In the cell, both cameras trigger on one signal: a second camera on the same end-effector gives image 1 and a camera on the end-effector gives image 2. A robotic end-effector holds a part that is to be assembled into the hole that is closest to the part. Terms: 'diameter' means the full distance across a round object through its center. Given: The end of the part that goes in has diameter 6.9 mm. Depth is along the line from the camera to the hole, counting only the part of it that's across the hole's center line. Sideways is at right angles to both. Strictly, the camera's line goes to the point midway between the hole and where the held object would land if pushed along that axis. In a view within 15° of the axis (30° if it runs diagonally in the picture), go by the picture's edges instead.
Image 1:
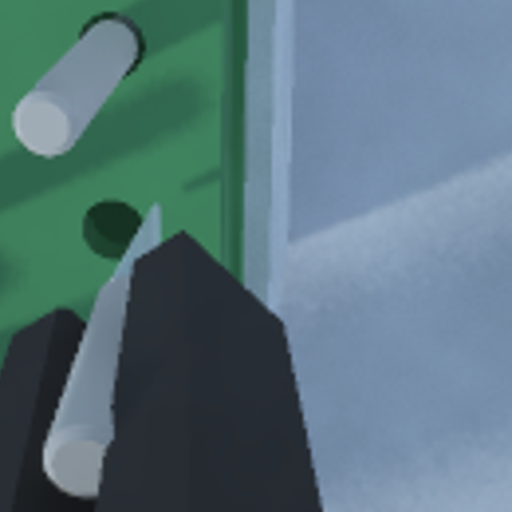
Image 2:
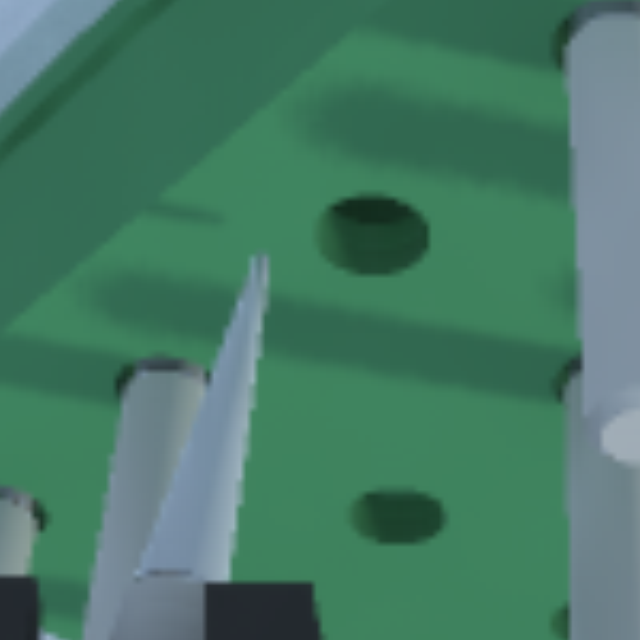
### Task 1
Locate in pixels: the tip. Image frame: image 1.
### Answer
(156, 208)
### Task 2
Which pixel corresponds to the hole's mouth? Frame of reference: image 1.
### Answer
(113, 230)
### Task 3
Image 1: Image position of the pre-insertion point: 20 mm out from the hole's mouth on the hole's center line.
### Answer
(85, 285)
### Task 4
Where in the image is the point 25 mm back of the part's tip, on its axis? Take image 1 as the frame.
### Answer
(139, 271)
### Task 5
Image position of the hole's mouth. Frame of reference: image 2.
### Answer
(371, 236)
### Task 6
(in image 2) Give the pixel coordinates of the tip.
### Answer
(262, 259)
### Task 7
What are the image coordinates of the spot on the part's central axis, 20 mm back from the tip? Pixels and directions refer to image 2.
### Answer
(217, 440)
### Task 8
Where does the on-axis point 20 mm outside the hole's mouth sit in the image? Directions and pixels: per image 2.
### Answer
(361, 417)
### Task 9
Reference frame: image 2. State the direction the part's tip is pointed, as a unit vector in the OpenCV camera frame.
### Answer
[0.20, -0.59, 0.78]
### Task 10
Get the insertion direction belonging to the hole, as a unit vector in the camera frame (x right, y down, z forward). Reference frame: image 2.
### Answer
[0.11, -0.60, 0.79]
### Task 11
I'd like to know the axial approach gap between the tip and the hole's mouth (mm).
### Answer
4
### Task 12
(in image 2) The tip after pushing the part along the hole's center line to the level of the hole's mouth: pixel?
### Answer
(265, 229)
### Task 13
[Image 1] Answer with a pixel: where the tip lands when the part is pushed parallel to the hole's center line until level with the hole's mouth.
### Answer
(160, 199)
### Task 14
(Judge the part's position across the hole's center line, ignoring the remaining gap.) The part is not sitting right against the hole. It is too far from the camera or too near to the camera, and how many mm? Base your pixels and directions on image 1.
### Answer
Too near to the camera, by 8 mm.
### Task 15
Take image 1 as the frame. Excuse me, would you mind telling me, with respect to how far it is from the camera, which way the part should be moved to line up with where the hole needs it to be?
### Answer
Farther from the camera
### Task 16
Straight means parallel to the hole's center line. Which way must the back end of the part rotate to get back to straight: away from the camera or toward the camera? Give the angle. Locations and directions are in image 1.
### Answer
Away from the camera, 4°
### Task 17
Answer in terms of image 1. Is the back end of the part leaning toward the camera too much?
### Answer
Yes
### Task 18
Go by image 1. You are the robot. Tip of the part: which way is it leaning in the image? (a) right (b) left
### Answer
b
